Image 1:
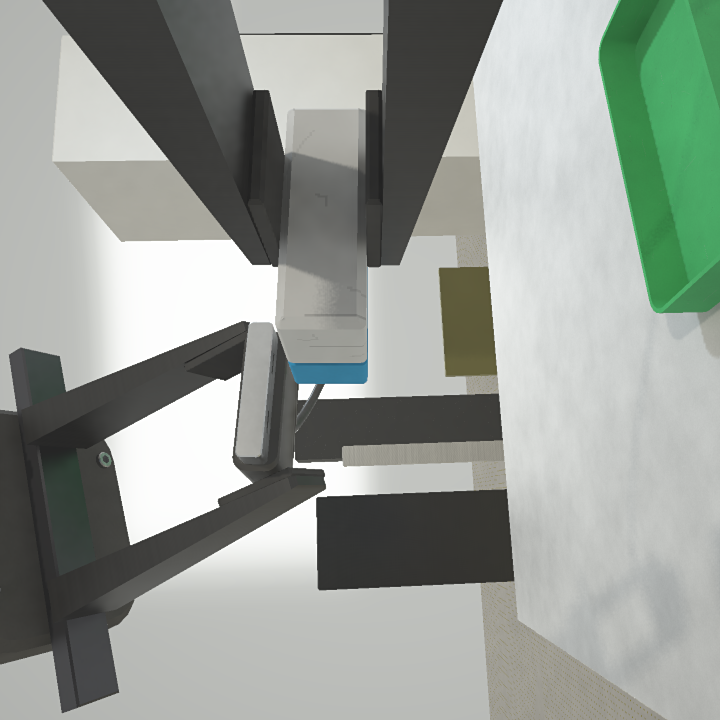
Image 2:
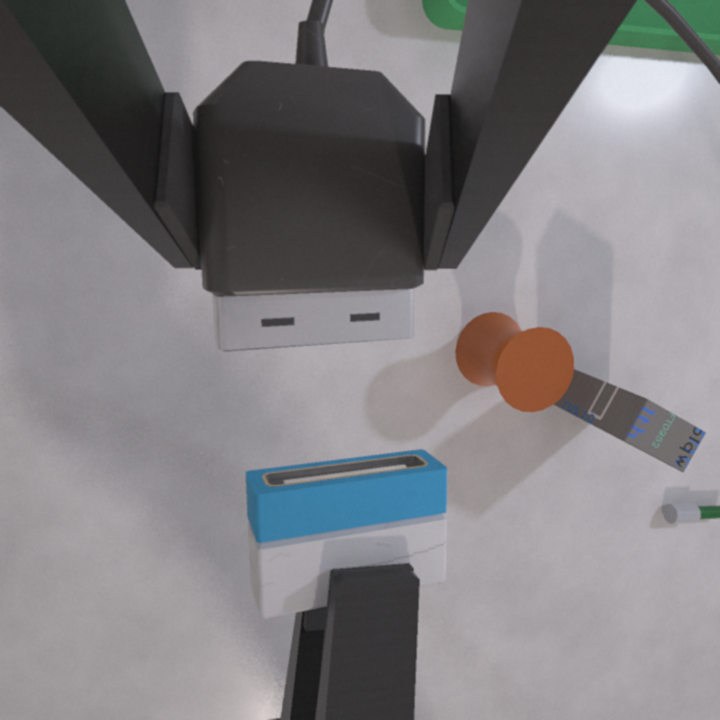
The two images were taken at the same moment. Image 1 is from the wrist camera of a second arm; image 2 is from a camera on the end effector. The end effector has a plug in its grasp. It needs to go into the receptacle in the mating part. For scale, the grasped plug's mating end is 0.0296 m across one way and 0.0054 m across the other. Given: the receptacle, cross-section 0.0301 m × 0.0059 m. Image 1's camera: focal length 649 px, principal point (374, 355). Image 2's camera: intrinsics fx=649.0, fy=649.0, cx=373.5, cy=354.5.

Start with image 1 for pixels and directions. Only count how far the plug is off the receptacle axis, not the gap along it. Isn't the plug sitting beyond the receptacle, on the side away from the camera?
No
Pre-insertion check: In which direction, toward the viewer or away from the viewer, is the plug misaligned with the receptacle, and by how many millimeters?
Toward the viewer, 3.3 mm
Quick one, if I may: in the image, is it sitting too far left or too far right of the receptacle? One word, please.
left
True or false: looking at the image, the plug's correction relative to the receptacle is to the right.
True
